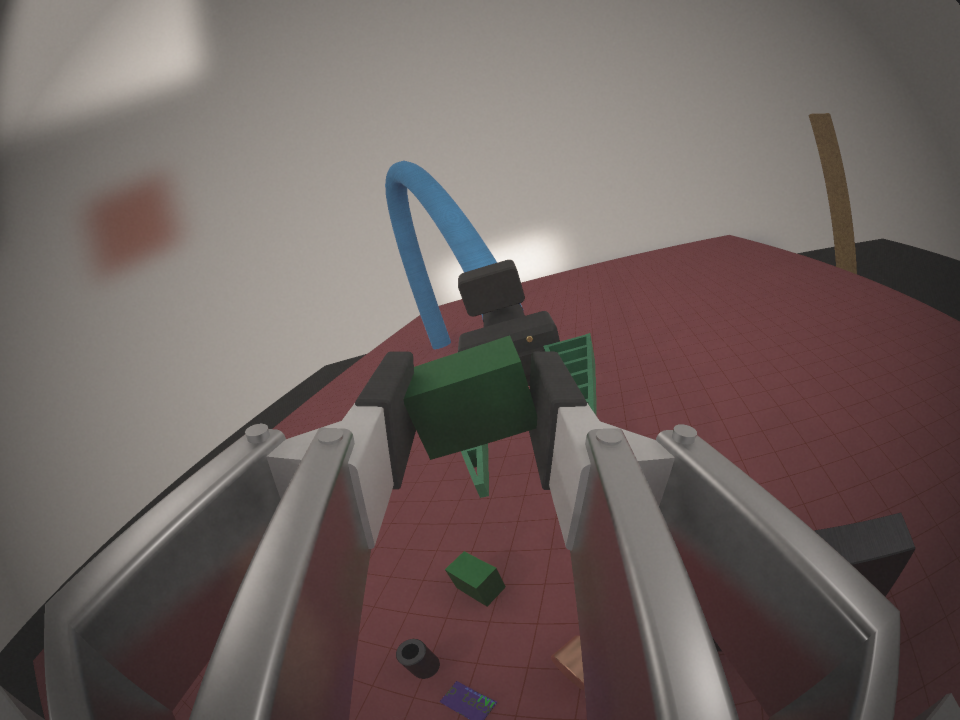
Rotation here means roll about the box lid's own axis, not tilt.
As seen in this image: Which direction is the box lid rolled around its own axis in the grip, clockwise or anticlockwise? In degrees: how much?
18° anticlockwise
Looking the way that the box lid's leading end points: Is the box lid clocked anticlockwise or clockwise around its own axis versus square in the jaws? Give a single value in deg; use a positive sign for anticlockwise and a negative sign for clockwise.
18
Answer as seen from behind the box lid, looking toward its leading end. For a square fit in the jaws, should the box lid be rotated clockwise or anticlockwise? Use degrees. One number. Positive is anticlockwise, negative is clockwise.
-18
